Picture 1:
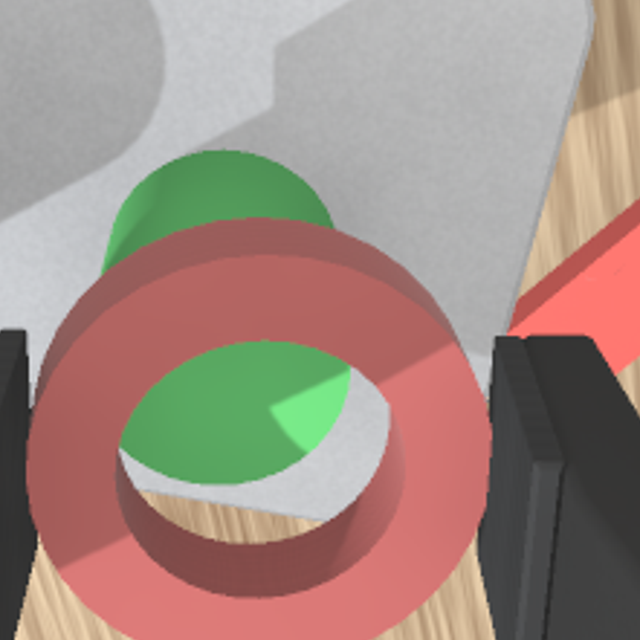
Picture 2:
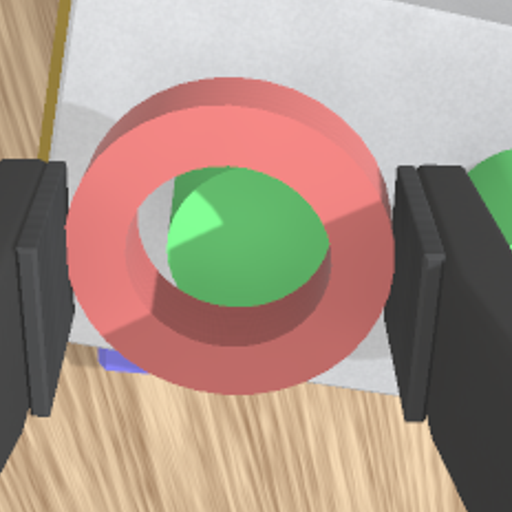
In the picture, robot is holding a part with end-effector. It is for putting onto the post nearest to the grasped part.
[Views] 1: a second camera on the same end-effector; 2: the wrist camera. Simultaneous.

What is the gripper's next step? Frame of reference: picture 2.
Tilt the part's back end 5° right, pivoting on its leading end. Move the part 0.34 cm right and 0.51 cm to the far side. Then guide it straight on.
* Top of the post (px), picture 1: (216, 368)
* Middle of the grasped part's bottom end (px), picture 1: (253, 425)
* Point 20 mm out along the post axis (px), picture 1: (208, 473)
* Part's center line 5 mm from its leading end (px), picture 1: (257, 449)
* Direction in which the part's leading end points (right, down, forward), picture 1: [-0.05, -0.42, 0.91]
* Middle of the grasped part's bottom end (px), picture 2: (234, 223)
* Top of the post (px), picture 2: (260, 251)
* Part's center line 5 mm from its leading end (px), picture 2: (230, 241)
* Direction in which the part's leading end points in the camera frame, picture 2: [0.10, -0.44, 0.89]
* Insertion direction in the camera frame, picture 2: [0.03, -0.42, 0.90]
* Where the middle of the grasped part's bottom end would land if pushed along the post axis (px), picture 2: (234, 217)
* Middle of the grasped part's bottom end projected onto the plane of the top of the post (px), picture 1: (253, 416)
